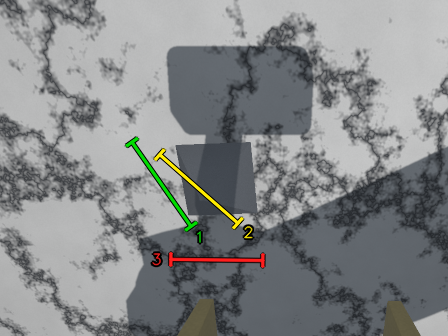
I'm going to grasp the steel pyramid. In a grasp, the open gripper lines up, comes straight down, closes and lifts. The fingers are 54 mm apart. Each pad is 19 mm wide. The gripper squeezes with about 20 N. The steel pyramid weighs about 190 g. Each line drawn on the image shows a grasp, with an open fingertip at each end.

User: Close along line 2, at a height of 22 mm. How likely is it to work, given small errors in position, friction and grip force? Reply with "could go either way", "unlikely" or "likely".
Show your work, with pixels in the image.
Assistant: Open fingertips: [159, 154] and [237, 223]
Way in: clear.
The fingers overlap it by 15 mm from their tips.
They meet a corner or a slope.
That's too steep for friction to hold.
Answer: unlikely
